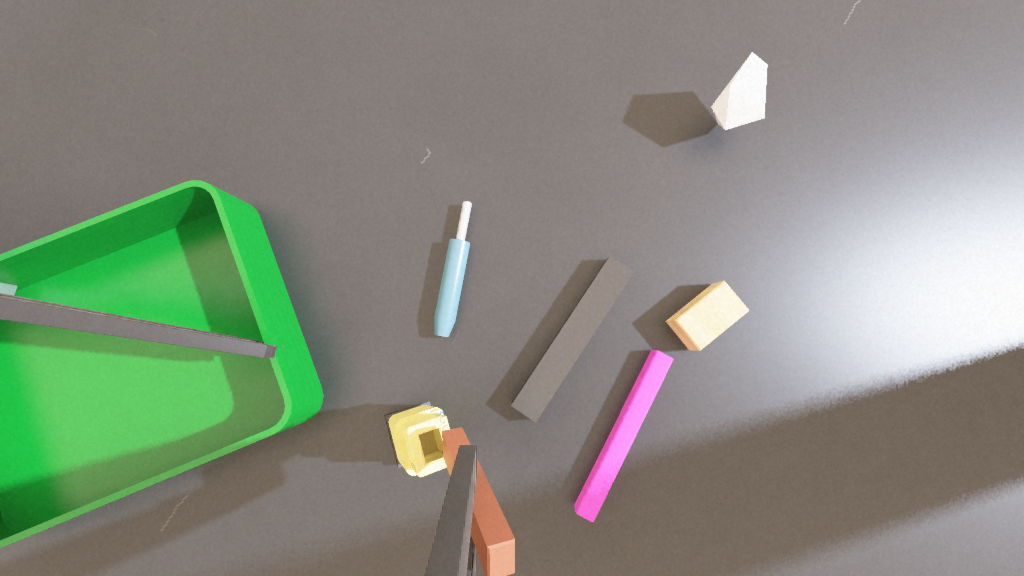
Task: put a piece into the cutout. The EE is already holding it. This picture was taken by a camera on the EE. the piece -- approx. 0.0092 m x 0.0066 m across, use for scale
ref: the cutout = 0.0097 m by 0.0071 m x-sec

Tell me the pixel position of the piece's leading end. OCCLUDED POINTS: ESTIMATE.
(452, 441)
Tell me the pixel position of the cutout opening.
(432, 445)
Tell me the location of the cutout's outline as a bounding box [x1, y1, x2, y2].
[418, 427, 446, 464]
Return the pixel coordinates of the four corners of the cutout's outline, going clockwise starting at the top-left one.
(418, 435), (439, 427), (446, 456), (426, 464)
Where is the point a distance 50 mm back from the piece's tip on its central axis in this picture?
(501, 559)
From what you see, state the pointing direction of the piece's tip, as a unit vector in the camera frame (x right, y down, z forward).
[-0.34, -0.22, 0.91]
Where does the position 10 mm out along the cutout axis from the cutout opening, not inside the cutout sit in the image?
(438, 449)
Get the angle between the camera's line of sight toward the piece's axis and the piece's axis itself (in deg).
34°
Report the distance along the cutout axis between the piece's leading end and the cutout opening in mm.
Unclear when looking along the axis: probably 0 to 12 mm. A side view would help.
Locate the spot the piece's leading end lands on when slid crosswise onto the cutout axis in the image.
(437, 448)
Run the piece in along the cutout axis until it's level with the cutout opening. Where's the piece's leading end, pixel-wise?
(447, 438)
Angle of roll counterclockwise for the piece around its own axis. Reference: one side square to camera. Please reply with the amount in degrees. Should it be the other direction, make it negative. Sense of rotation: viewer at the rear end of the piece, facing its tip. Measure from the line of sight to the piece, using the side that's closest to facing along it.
-18
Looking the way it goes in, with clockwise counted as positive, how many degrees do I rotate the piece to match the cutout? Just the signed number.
-9
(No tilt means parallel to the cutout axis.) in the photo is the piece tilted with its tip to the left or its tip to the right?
left
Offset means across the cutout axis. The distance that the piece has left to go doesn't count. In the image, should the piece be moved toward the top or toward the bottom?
Bottom
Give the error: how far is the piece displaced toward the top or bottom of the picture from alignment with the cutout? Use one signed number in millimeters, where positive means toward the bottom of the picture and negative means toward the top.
-2.2 mm
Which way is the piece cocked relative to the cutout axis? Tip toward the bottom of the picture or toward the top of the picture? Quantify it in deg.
Up, 24°
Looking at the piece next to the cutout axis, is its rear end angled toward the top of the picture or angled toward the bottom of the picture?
Down
